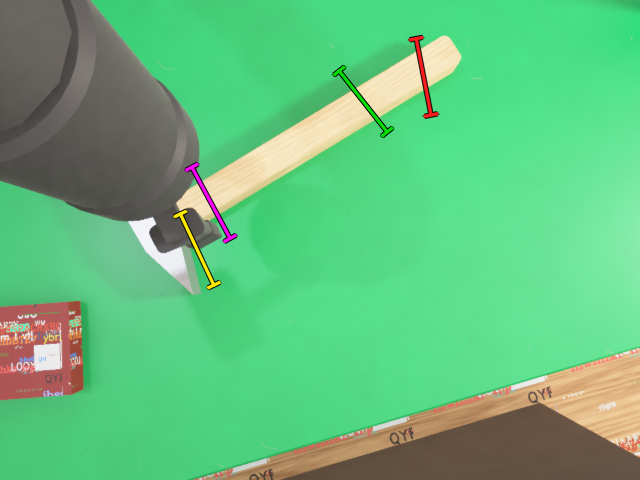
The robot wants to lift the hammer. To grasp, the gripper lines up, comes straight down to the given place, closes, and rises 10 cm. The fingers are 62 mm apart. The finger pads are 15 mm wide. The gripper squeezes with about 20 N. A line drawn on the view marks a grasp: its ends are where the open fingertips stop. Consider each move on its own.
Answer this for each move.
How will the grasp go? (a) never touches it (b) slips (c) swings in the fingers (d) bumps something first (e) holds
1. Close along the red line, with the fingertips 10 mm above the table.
c
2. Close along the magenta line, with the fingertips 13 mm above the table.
e
